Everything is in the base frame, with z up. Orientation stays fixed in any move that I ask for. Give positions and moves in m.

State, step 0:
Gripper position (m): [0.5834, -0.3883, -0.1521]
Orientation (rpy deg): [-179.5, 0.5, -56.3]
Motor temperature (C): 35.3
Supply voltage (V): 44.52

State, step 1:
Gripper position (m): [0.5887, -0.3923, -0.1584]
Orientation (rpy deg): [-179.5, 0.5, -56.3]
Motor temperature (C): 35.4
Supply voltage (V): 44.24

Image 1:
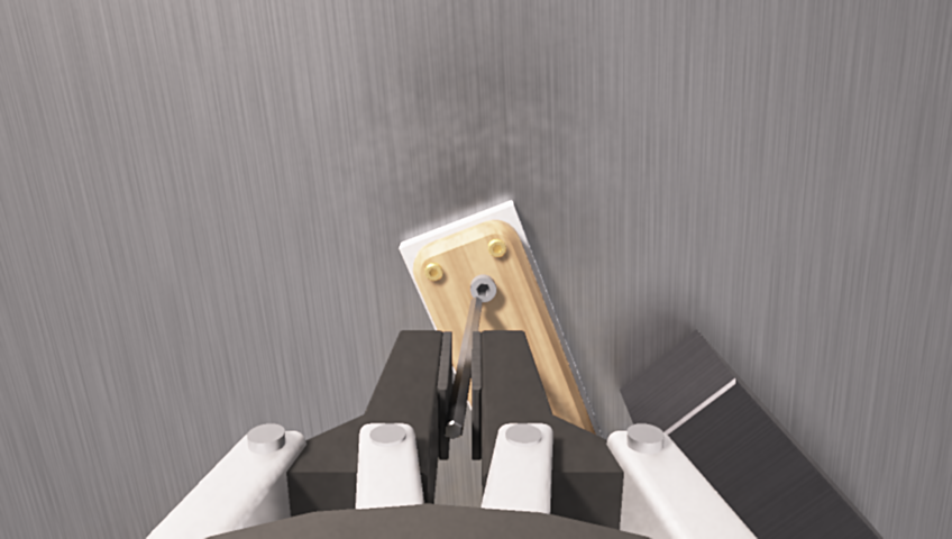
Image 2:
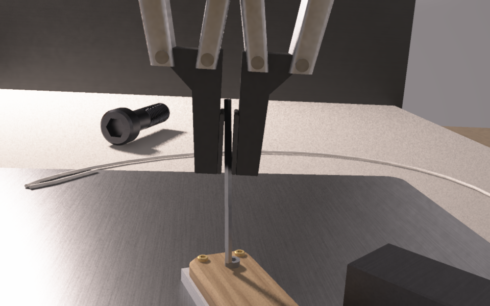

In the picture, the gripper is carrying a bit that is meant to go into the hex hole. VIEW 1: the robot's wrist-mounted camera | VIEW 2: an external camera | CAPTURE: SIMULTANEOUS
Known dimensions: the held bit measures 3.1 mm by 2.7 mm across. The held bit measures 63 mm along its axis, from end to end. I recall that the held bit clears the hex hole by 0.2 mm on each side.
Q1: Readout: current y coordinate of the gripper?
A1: -0.3923 m
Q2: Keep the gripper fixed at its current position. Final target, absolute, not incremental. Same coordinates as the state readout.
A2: [0.5887, -0.3923, -0.1584]
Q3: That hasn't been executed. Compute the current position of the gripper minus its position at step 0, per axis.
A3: [0.0053, -0.0040, -0.0063]
